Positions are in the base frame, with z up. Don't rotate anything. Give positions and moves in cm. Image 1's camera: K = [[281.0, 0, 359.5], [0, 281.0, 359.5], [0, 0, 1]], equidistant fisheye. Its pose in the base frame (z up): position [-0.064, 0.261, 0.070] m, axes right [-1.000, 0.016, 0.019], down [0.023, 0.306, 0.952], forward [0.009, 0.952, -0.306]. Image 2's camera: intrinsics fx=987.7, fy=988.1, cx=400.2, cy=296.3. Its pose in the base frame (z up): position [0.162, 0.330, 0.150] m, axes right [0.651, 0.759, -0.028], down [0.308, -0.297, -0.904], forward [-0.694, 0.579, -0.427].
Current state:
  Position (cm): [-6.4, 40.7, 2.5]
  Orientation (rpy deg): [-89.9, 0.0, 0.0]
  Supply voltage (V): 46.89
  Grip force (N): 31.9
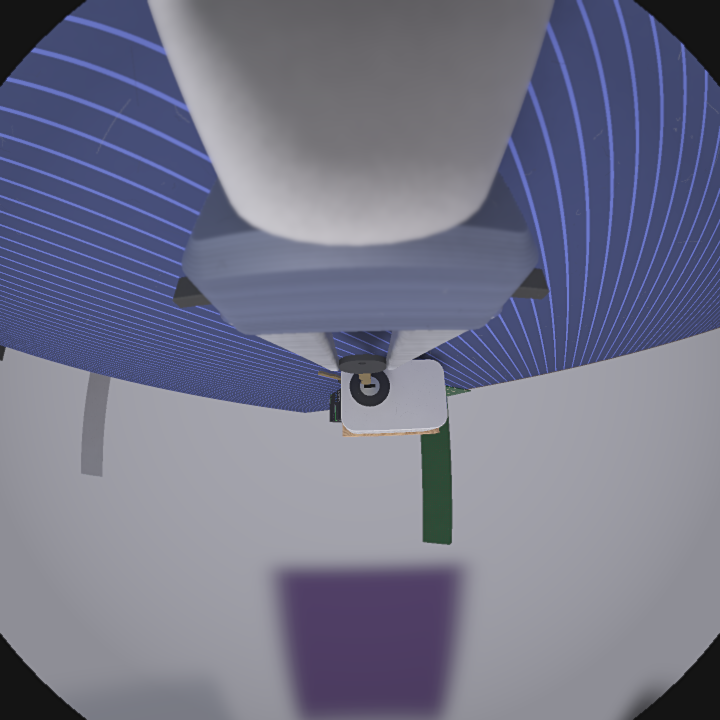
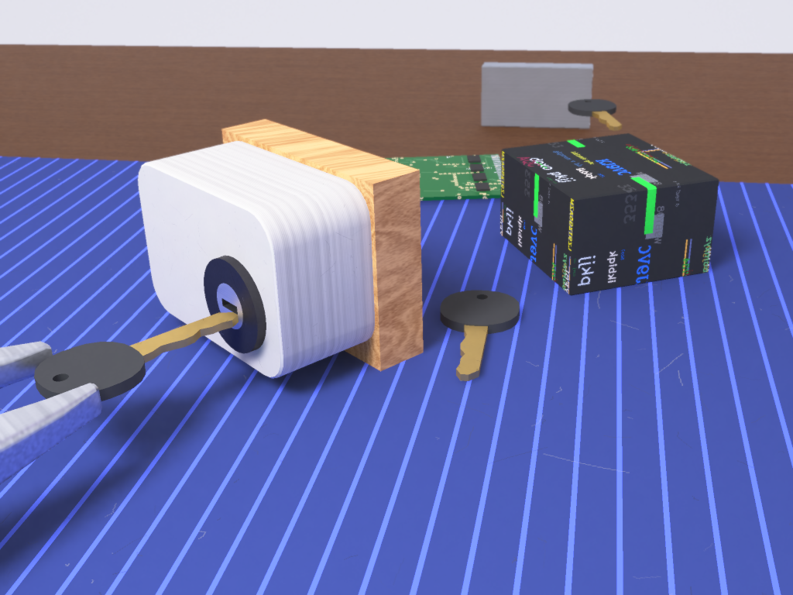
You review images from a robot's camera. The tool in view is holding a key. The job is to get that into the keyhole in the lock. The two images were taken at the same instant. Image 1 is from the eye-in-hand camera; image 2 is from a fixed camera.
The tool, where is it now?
[-6.4, 40.7, 2.5]

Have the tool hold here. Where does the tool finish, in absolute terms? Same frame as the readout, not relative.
[-6.4, 40.7, 2.5]
